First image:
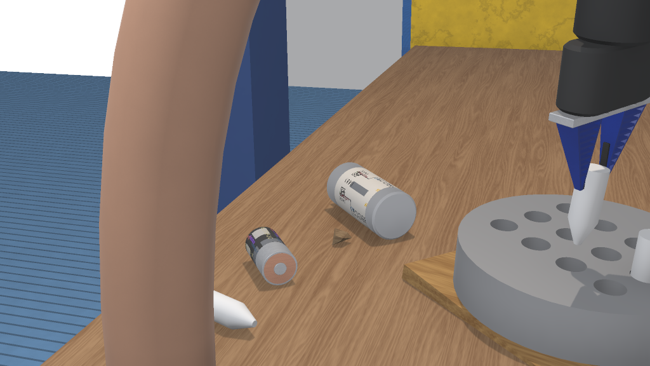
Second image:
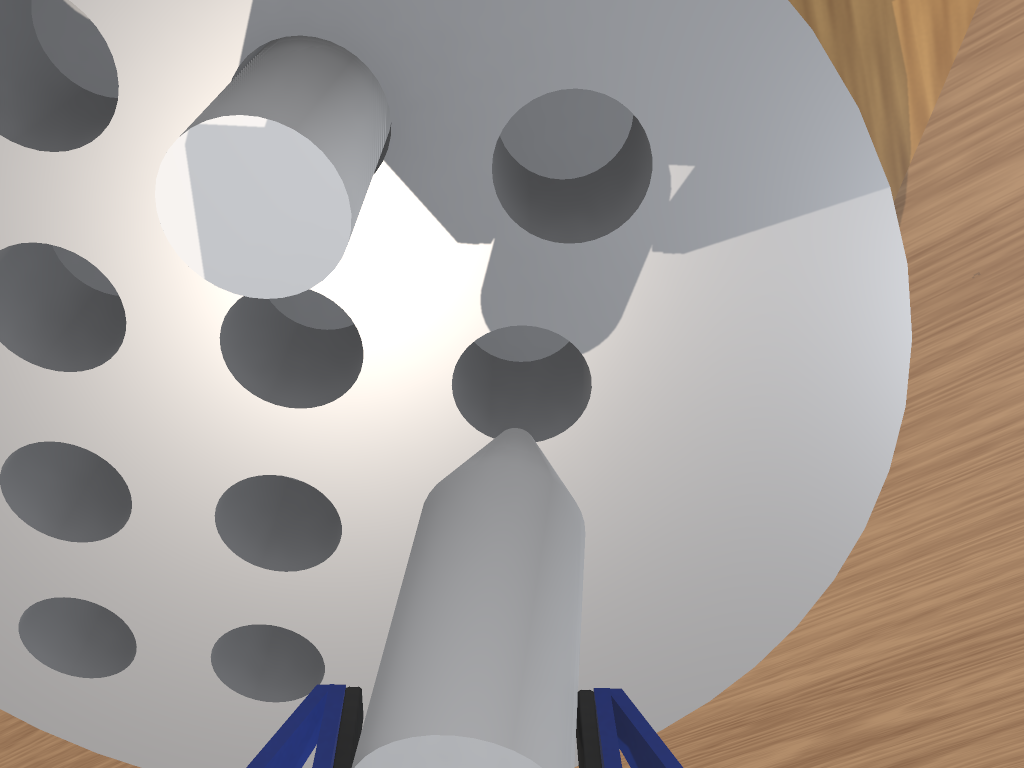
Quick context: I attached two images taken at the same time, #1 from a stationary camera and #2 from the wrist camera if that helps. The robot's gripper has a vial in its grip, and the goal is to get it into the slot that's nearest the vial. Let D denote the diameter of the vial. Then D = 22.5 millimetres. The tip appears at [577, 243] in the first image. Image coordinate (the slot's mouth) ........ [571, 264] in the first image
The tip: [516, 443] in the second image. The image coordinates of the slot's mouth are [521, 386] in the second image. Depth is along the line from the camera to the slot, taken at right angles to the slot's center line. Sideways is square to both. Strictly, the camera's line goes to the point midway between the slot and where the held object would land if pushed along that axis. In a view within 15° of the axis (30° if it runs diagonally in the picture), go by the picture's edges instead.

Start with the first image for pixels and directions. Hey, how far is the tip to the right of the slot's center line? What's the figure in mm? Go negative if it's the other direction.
2
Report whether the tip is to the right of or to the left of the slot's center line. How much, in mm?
2 mm right
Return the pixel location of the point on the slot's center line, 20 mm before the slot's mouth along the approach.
[575, 241]
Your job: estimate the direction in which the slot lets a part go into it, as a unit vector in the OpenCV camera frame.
[-0.02, 0.92, 0.39]
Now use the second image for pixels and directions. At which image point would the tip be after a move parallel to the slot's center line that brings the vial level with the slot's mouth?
[516, 378]
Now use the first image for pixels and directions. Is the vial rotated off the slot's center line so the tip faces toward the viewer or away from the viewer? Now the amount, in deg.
4 degrees toward
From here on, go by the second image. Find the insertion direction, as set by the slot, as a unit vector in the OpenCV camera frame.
[0.01, -0.54, 0.84]
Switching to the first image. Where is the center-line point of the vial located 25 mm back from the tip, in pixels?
[584, 213]
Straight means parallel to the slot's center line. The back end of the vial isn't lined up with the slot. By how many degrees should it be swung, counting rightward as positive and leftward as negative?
-3°
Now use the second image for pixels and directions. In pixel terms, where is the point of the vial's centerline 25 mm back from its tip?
[498, 553]
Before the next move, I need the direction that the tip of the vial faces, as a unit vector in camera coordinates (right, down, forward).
[0.10, -0.53, 0.84]
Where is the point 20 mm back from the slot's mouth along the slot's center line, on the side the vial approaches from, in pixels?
[521, 457]
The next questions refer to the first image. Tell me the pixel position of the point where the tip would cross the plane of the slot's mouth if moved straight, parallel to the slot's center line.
[573, 264]
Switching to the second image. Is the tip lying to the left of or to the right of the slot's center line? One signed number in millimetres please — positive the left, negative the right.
1
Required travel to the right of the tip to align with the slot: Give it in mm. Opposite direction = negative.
1
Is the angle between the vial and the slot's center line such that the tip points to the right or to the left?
Right
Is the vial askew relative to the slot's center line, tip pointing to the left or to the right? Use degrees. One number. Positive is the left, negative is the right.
-5
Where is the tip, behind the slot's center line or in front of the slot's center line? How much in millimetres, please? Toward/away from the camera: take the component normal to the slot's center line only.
2 mm in front
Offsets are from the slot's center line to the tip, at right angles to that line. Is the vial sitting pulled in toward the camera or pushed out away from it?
Pulled in toward the camera, 2 mm.
